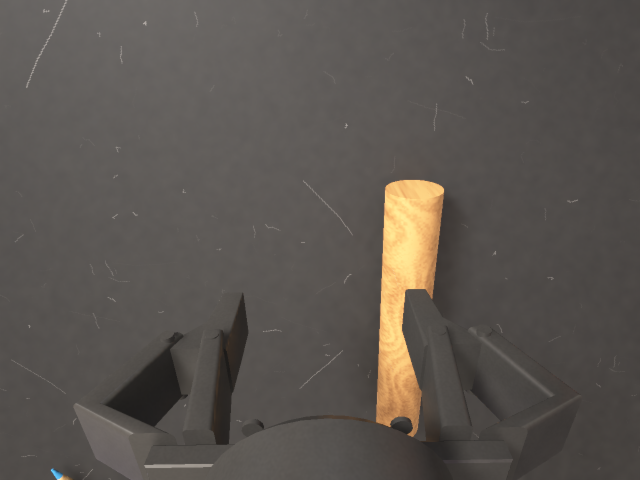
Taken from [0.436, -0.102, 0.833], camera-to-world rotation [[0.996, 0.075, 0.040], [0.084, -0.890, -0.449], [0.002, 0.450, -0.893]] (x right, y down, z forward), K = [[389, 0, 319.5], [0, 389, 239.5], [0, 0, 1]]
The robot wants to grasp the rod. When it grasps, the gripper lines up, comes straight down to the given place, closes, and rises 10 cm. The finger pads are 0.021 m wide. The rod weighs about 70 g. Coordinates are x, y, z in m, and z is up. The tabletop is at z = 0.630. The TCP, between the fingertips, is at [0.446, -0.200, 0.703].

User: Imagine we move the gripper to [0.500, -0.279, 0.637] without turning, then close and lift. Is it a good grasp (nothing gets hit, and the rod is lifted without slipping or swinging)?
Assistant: Yes.

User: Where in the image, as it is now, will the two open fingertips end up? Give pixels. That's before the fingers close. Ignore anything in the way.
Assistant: [343, 352] and [441, 351]

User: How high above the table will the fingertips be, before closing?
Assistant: 0.007 m

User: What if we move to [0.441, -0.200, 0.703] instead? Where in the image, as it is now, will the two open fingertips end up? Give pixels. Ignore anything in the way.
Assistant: [234, 312] and [391, 309]

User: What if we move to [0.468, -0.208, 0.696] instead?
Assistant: [298, 321] and [446, 318]

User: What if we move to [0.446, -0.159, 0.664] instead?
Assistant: [260, 187] and [403, 184]

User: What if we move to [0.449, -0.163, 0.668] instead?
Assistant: [264, 200] and [408, 197]

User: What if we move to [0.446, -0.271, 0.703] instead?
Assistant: [246, 428] and [377, 426]

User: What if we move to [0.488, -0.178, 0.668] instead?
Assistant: [346, 235] and [484, 232]

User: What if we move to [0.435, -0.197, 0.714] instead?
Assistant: [209, 322] and [380, 319]
